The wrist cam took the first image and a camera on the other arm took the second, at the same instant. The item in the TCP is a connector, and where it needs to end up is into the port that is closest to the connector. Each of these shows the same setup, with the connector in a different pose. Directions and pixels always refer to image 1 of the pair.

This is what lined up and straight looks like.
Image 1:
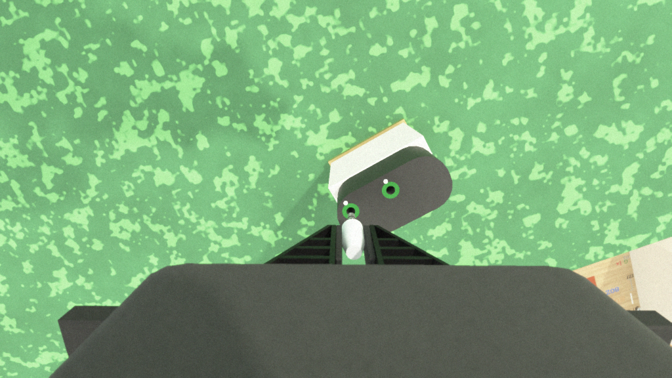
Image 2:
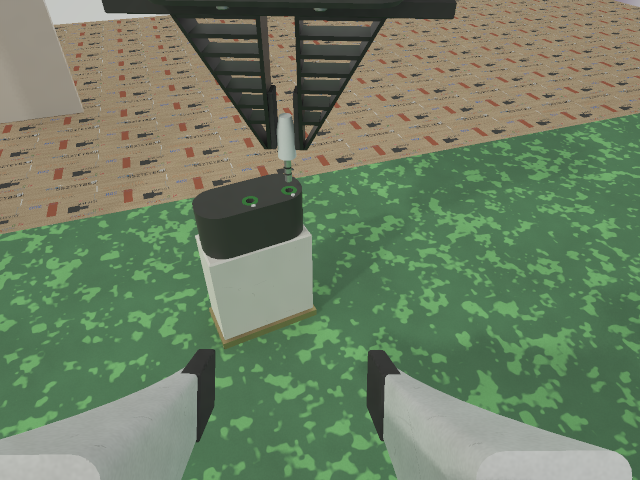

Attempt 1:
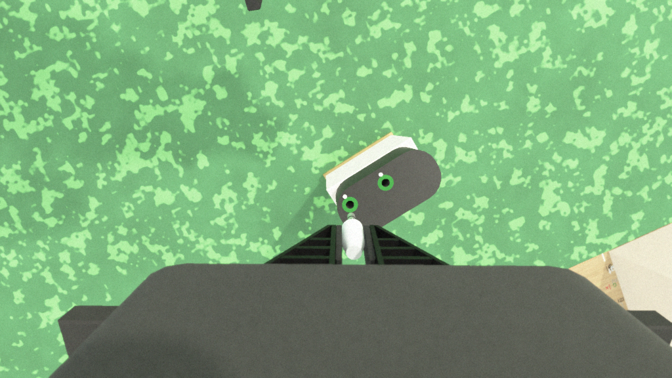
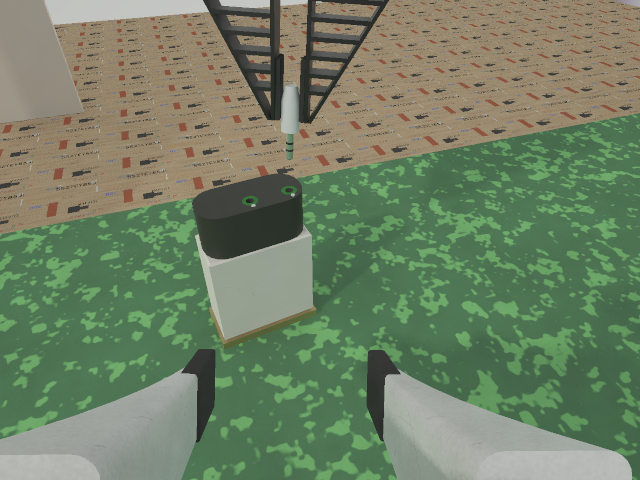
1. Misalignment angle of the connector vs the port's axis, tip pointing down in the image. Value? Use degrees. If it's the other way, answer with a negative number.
-7

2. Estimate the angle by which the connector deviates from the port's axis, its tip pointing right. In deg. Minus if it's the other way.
3

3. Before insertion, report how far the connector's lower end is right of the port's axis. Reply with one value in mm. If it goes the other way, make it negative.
-0.8

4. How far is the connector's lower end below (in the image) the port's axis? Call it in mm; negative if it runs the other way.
1.1
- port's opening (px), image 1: [350, 204]
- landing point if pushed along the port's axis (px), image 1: [348, 206]

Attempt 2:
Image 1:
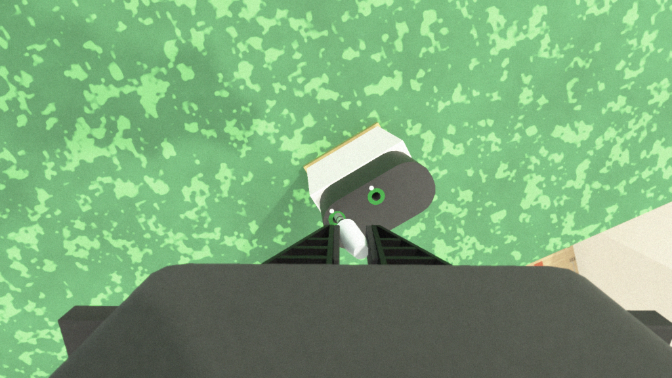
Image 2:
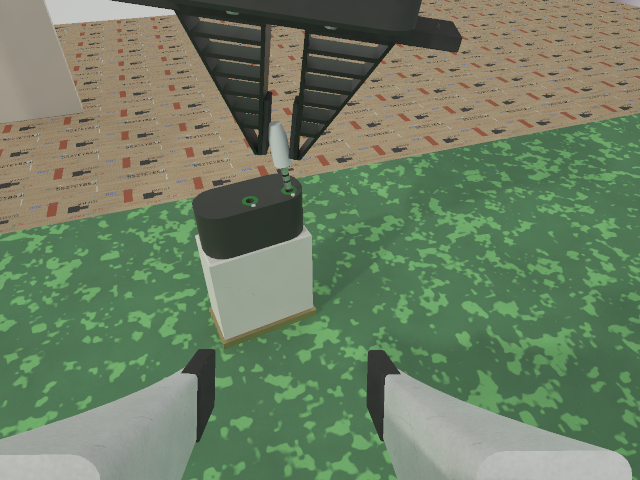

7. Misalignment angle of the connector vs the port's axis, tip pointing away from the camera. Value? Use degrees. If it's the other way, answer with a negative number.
-2

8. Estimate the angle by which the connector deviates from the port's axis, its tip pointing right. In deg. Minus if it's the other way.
-7

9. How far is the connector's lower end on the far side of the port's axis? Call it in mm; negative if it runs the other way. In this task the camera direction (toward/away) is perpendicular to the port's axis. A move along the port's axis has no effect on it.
-2.8
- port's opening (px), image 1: [337, 219]
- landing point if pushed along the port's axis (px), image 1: [336, 213]

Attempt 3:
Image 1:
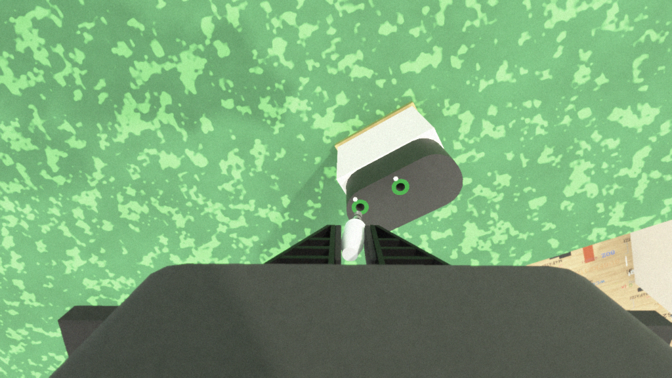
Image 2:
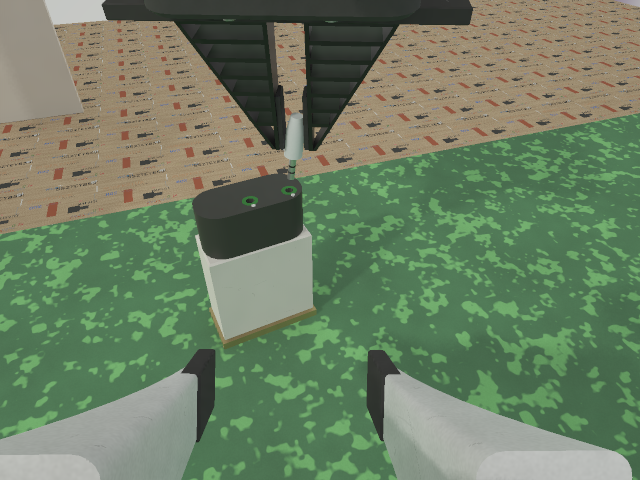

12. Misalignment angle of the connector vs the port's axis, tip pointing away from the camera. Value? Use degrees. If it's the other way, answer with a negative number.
4

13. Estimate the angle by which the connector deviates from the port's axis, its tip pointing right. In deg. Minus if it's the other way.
7

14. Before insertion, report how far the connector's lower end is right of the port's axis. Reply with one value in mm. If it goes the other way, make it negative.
-1.1

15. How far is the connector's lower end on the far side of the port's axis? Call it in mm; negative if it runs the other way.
-0.3
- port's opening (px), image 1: [360, 207]
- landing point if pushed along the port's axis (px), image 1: [357, 206]

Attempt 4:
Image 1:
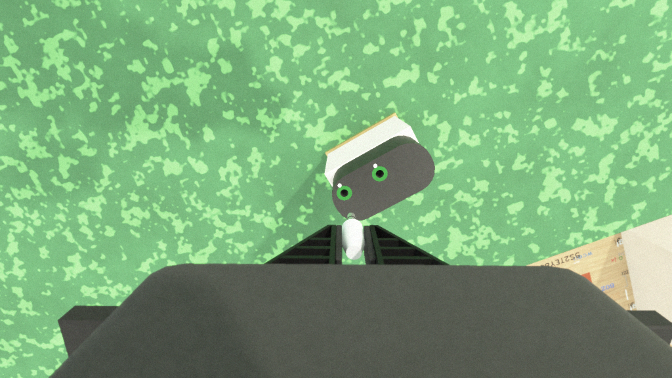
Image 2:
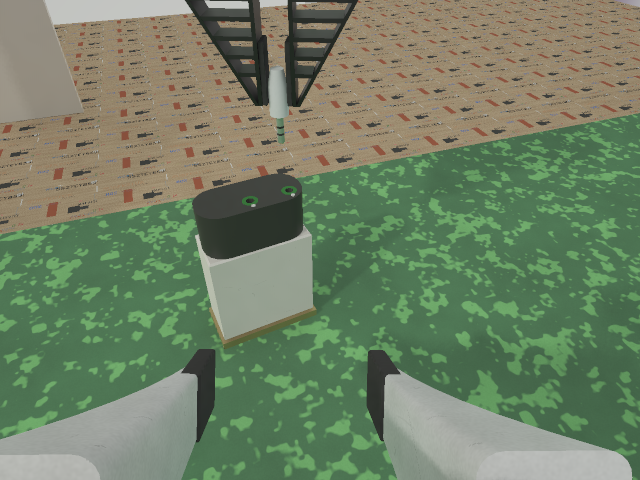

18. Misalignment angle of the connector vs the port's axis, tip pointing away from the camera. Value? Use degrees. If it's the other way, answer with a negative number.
0

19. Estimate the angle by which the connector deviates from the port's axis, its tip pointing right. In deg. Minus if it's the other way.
0

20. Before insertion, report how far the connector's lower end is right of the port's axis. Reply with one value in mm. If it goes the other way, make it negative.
2.7

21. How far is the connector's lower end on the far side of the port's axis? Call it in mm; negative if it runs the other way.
2.5
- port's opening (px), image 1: [344, 193]
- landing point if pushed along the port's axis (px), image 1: [349, 197]

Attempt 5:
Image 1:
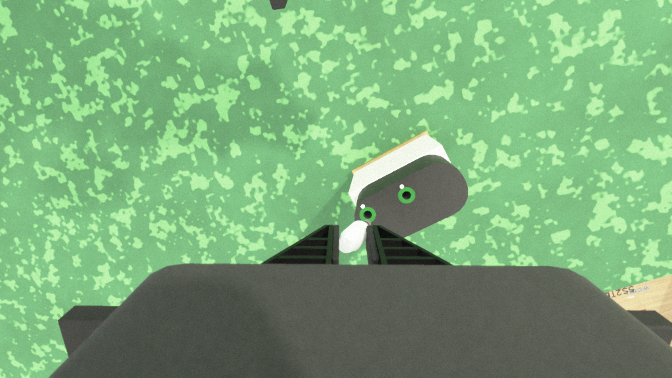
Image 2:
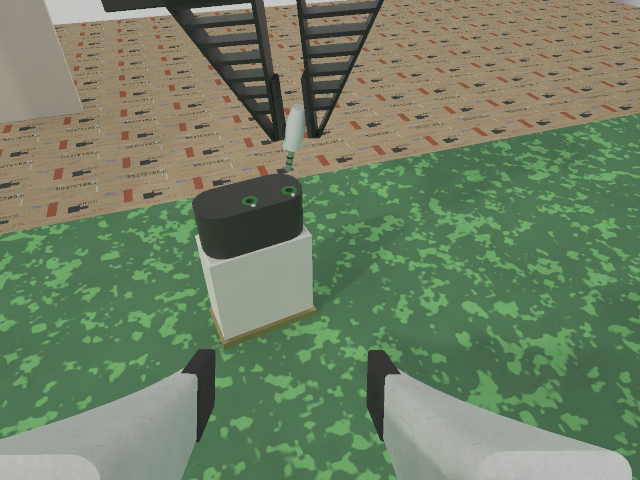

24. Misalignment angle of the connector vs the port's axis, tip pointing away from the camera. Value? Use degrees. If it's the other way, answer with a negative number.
6

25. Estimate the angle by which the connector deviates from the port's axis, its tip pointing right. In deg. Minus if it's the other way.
12

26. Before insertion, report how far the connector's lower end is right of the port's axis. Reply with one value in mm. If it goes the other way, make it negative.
0.1

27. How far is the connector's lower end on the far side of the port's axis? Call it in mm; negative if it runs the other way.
-0.3
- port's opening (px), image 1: [367, 214]
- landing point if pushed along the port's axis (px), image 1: [367, 214]
